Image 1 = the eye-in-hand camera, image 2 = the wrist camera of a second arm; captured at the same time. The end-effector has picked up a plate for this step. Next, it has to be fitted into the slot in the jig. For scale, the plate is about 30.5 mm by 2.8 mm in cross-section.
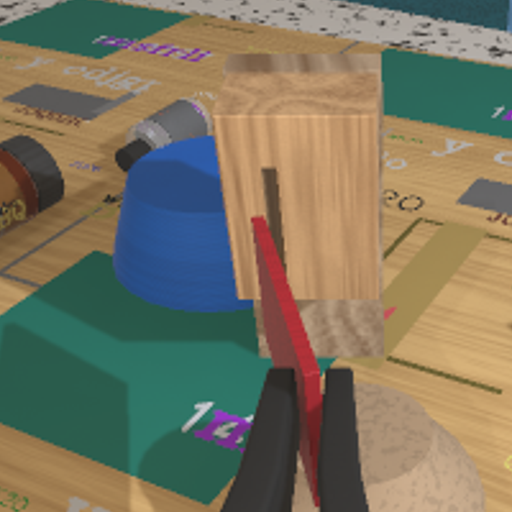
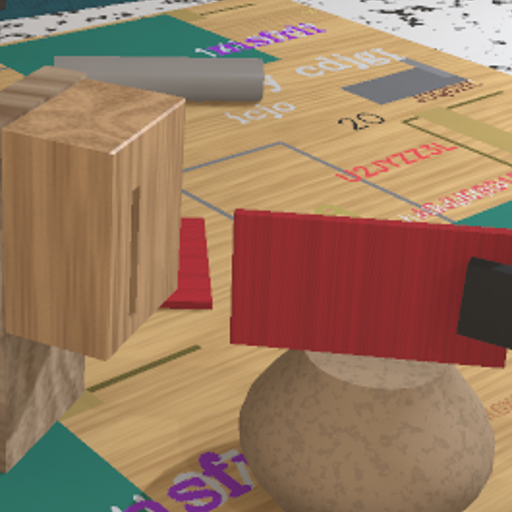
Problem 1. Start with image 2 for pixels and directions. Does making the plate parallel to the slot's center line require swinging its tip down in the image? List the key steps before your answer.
Tip at (232, 277)
30 mm back along its center line: (377, 289)
If it were straight, that would be at (371, 312)
The difference has a component of 24.0 px up in the image
At about 4.94 px/mm, that's 24.0 / 4.94 = 4.9 mm
Its back end leans asin(4.9 / 30) = 9° that way, so its tip points down in the image
Final answer: No
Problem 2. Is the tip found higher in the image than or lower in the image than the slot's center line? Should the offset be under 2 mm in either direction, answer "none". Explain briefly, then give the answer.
Tip at (232, 277), slot at (134, 254)
Gap along the axis ≈ 22.8 mm
Pushed straight in, it lands at (134, 253)
Its miss has a component of 1.2 px up in the image
Scale that way ≈ 4.64 px/mm
Offset = 1.2 / 4.64 = 0.3 mm
Final answer: none
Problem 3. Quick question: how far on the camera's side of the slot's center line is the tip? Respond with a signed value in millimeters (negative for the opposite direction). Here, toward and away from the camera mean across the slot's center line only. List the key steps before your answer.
Image 2: tip at (232, 277), slot at (134, 254)
Image 1: tip at (264, 279), slot at (275, 229)
Let g be the gap along the axis, d the offset away from image 2's camera, and s the offset downward in image 2
s ≈ -0.3 mm
In image 2 it looks 21.0 mm out along the axis: 0.92 g + 0.38 d = 21.0
In image 1 it looks -0.1 mm across the axis (right is positive): 0.97 d - 0.25 s = -0.1
Solving: g = 22.9 mm, d = -0.2 mm
Final answer: 0.2
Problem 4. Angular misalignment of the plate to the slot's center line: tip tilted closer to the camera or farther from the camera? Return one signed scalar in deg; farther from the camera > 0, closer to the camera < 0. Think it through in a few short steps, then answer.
If it were straight, the plate would be seen about 72° from end-on
It's seen about 85° from end-on
Its back end leans 85 - 72 = 13° farther from the camera, so its tip points closer to the camera
Final answer: -13
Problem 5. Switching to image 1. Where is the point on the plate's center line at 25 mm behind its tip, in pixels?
(284, 341)
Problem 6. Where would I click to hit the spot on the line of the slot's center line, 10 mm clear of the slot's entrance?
(270, 250)
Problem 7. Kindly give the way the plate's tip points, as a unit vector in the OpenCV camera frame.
[-0.27, -0.62, 0.73]
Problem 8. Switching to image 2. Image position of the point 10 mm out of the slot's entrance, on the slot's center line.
(176, 264)
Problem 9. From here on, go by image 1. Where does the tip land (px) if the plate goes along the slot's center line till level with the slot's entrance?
(274, 228)
